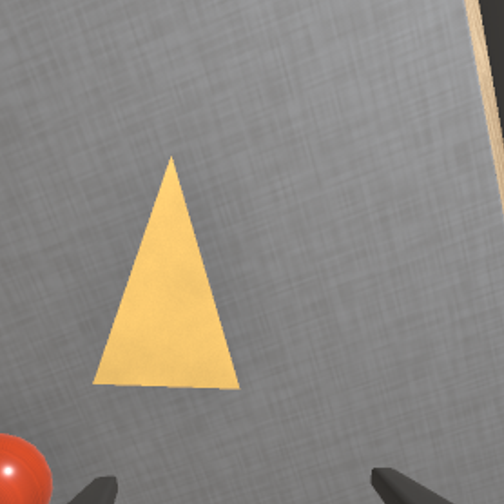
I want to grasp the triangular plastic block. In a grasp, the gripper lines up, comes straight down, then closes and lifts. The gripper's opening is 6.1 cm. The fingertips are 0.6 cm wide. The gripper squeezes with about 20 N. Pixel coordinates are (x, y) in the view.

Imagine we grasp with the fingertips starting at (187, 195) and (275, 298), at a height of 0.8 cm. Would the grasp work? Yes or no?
No
